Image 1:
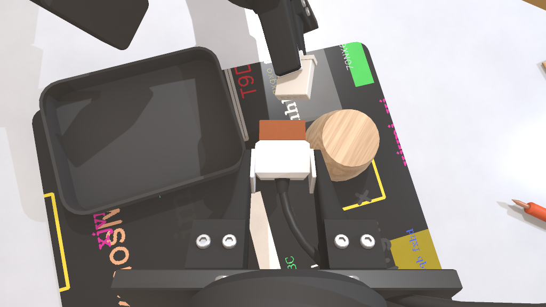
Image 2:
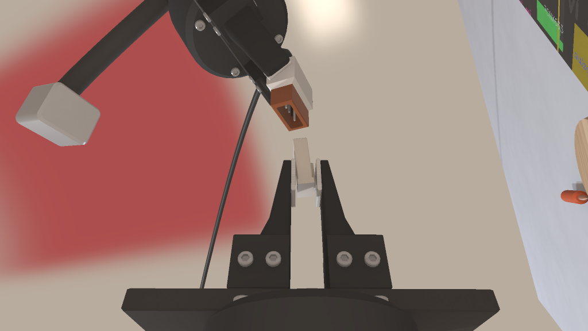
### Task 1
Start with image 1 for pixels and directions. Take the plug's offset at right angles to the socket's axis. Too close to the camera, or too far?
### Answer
Too far.
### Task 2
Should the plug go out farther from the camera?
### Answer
No
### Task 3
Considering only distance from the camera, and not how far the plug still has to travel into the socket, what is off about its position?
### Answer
It is too far from the camera
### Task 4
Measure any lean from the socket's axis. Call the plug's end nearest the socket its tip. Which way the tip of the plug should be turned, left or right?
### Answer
It should be turned to the right.
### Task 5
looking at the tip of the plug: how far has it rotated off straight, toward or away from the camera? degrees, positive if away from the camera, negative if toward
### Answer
-3.8°
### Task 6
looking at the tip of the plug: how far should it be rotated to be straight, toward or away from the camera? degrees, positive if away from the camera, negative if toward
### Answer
+3.8°
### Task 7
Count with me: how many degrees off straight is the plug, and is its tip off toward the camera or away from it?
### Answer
3.8 degrees, toward the camera.
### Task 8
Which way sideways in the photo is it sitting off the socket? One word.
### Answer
right
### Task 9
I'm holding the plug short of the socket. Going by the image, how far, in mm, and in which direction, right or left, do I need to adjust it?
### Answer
4 mm, left
